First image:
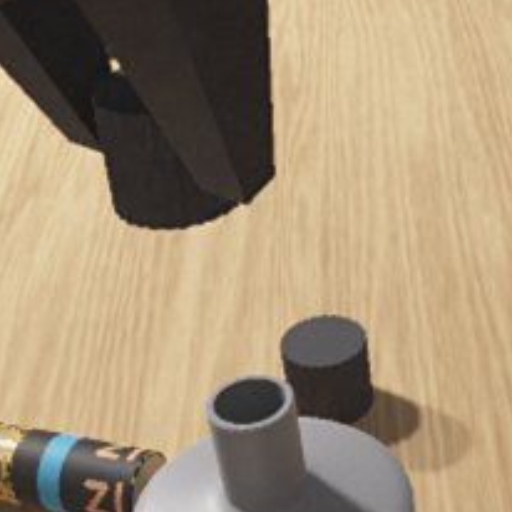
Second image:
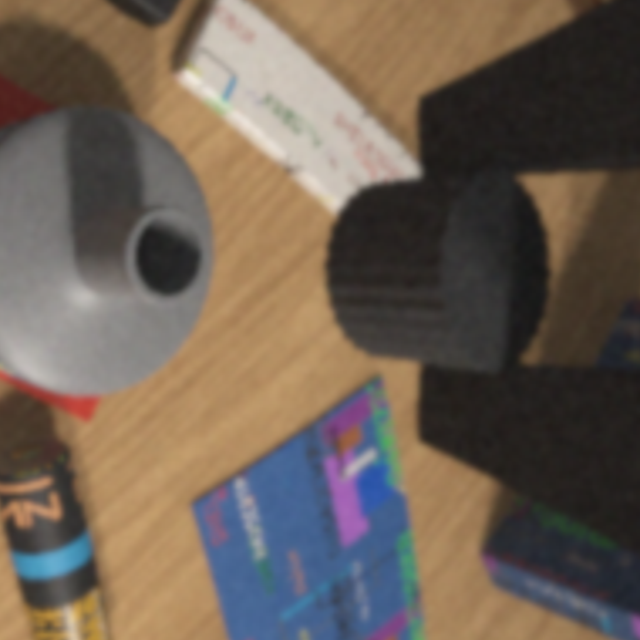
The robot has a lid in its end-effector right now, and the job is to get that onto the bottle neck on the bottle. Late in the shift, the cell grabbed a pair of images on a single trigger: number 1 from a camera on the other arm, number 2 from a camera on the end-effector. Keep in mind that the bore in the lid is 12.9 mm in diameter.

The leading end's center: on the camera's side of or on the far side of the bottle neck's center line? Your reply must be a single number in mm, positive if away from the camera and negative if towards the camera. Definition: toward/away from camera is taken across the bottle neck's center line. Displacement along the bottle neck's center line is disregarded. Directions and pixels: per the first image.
-2.5
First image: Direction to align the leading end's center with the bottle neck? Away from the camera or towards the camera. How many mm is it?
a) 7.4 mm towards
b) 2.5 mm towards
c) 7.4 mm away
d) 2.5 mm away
d
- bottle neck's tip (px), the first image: (249, 400)
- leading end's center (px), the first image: (180, 194)
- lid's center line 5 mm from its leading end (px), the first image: (175, 157)
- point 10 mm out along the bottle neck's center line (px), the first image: (237, 341)
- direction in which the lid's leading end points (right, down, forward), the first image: [0.06, 0.72, 0.70]
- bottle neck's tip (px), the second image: (168, 255)
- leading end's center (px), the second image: (384, 269)
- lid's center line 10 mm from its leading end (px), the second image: (460, 269)
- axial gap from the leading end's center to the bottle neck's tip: 34.4 mm
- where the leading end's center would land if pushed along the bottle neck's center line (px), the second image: (196, 257)
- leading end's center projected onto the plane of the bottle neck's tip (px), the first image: (226, 417)
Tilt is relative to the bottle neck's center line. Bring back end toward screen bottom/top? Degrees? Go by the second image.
Toward screen bottom, 2°
